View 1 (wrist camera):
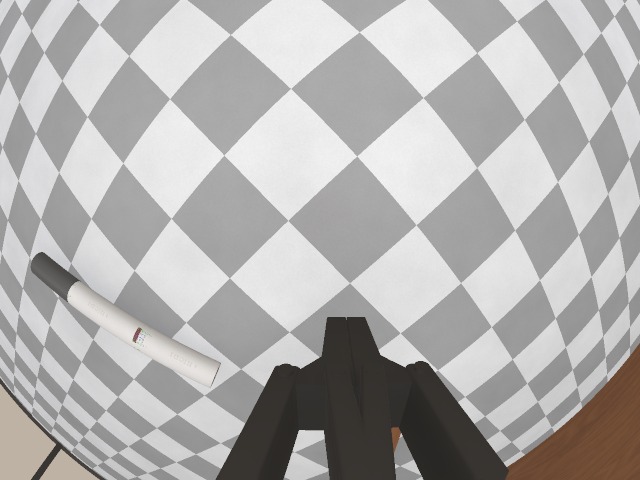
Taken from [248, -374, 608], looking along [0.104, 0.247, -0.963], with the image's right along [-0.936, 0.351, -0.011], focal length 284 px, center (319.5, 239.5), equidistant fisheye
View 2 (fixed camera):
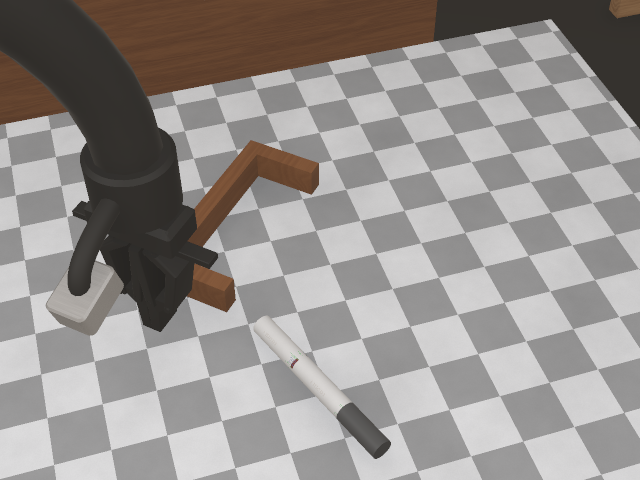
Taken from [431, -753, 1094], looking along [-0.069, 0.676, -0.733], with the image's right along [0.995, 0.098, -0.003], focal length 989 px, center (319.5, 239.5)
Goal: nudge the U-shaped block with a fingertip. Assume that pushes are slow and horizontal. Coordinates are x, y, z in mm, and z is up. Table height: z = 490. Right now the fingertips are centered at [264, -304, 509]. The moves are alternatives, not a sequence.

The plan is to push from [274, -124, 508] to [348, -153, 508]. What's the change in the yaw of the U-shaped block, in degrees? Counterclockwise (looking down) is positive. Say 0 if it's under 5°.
-33

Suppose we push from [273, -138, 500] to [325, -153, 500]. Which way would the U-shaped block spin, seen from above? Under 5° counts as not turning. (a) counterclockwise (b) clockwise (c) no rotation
b

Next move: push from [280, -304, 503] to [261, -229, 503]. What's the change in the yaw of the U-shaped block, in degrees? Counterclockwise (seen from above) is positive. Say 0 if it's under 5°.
-10

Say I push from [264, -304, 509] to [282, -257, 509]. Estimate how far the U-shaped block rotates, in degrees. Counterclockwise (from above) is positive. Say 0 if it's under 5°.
0

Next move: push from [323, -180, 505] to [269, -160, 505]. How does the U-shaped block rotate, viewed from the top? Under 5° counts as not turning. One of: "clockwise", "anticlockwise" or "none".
anticlockwise

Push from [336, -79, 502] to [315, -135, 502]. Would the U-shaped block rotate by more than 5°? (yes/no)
no

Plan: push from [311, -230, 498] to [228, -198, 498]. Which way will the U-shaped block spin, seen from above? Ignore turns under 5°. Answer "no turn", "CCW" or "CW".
CW

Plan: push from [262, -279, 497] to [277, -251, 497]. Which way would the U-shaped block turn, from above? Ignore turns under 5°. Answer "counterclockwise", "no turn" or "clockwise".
no turn
